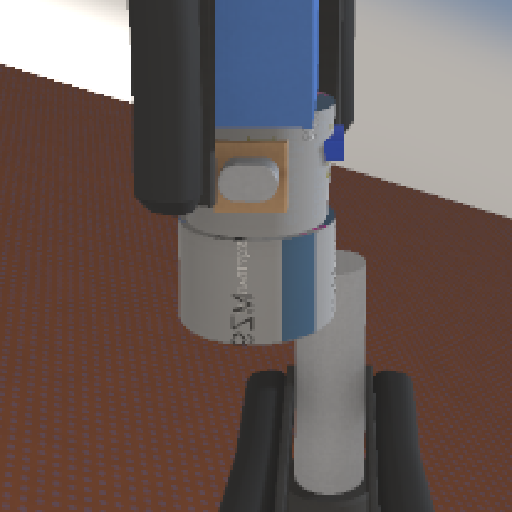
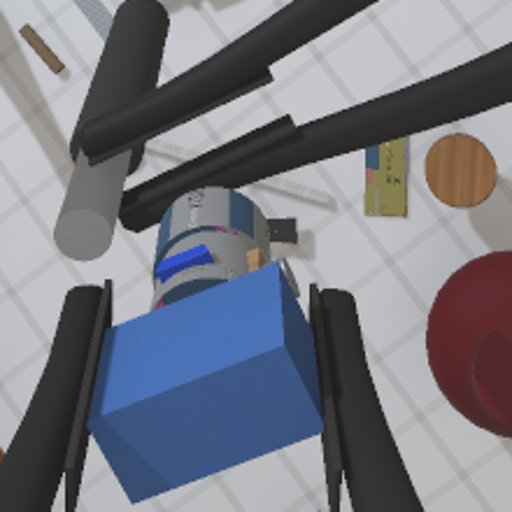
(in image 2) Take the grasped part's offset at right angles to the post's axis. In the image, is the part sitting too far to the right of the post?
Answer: Yes
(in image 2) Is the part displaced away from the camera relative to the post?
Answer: No
